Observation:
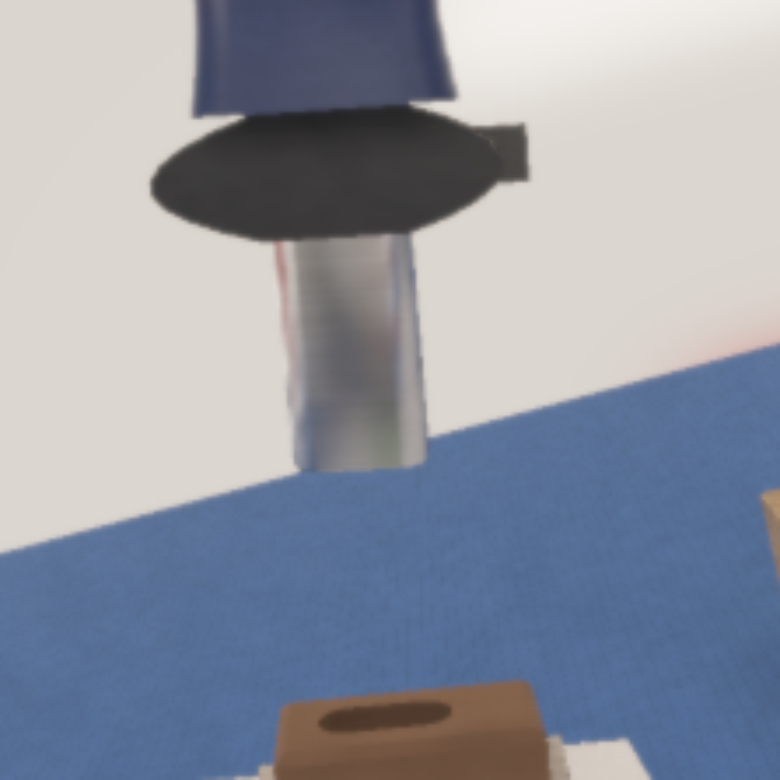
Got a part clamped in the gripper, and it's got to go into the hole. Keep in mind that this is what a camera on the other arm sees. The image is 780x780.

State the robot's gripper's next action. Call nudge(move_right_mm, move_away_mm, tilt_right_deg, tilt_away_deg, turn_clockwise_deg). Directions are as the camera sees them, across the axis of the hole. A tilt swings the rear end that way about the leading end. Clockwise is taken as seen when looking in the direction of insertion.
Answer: nudge(0.0, 0.1, 0, 0, -6)
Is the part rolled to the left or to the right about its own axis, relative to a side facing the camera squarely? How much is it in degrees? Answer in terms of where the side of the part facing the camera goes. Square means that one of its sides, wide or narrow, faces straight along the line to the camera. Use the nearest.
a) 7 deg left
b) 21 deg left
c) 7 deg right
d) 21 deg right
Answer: a
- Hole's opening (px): [385, 716]
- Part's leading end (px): [362, 463]
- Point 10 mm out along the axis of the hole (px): [375, 614]
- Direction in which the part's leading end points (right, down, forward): [0.07, 0.96, 0.26]
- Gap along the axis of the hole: 24 mm
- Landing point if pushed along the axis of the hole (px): [385, 716]
